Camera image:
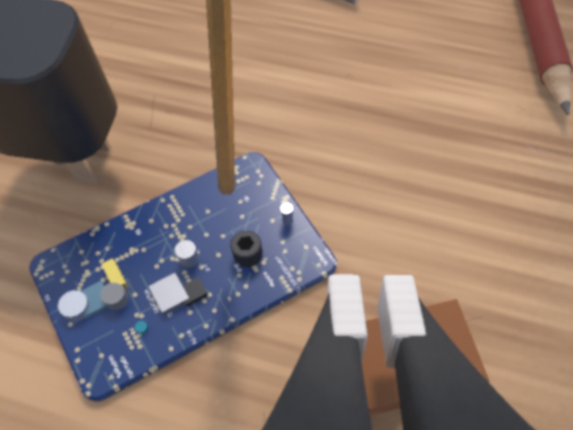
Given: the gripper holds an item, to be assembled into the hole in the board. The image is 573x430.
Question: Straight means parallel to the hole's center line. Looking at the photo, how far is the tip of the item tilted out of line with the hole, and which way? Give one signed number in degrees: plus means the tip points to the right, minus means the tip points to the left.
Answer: -8°
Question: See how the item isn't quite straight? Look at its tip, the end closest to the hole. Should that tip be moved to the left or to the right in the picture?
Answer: Right
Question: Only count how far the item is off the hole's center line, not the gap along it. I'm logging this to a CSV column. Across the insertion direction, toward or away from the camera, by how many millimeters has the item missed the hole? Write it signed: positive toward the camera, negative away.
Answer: -5.8
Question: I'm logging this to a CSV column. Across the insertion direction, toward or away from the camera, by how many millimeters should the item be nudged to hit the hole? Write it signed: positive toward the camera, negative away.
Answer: 5.8
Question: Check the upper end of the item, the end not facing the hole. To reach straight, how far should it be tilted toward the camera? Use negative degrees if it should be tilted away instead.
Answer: 2°
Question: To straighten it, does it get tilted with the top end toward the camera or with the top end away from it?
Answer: Top toward
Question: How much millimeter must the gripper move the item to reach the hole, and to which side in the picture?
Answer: 1.3 mm to the right
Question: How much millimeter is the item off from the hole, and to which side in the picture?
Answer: 1.3 mm to the left
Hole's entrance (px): (245, 243)
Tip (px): (226, 189)
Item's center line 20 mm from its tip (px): (224, 130)
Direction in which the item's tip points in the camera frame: [-0.09, 0.49, 0.87]
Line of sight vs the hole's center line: 31°
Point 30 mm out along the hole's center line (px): (229, 175)
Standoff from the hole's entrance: 17.4 mm
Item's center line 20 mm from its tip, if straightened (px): (212, 135)
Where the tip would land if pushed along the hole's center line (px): (236, 226)
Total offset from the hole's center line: 6.0 mm
